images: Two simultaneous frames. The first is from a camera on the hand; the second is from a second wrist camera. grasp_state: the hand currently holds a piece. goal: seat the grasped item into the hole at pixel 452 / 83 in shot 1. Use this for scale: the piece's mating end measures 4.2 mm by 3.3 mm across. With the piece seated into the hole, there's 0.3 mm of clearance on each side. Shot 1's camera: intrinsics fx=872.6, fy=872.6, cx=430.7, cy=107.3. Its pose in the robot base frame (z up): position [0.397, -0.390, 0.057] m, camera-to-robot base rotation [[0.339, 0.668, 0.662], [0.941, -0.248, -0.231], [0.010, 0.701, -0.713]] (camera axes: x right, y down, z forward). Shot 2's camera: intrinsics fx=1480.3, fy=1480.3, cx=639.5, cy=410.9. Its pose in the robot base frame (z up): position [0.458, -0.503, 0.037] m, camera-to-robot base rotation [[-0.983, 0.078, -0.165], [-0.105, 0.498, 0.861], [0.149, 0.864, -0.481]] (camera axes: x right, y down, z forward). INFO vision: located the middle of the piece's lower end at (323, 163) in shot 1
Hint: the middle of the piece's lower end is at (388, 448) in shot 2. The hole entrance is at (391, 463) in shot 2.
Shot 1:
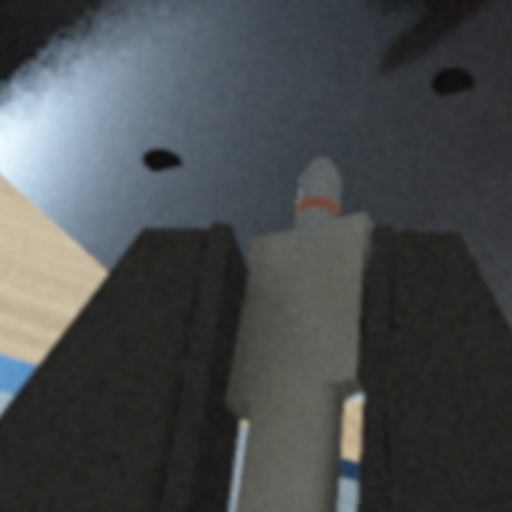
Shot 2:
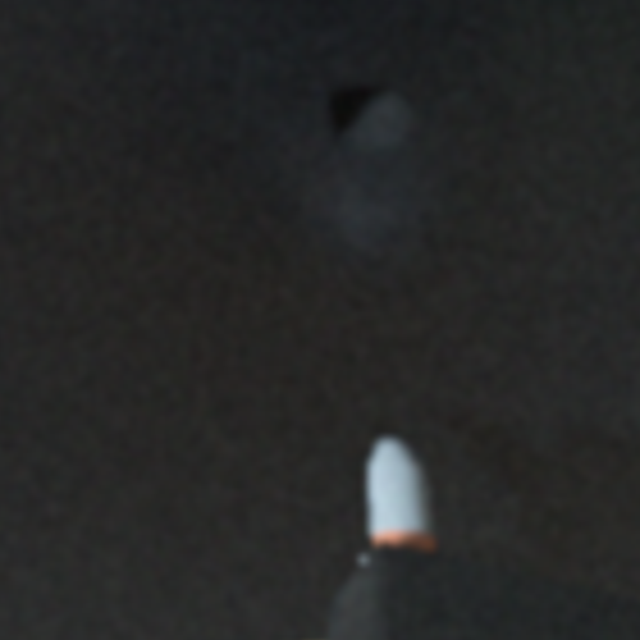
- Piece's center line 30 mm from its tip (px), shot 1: (294, 435)
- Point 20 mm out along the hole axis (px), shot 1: (459, 231)
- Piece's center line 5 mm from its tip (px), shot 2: (394, 524)
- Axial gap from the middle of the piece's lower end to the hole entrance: 6.9 mm
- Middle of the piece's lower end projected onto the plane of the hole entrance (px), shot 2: (381, 350)
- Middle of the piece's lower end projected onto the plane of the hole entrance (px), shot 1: (327, 117)

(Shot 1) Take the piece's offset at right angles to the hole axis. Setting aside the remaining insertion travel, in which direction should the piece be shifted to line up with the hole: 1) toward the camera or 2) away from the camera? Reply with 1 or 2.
1

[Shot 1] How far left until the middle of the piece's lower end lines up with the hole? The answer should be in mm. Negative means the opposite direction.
-13.7

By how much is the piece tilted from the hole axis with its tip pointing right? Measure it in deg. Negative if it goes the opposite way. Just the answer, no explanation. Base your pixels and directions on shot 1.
0

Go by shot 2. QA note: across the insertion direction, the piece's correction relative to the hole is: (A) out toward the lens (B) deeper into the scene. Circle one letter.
B

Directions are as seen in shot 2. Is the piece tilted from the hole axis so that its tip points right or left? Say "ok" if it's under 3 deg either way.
ok
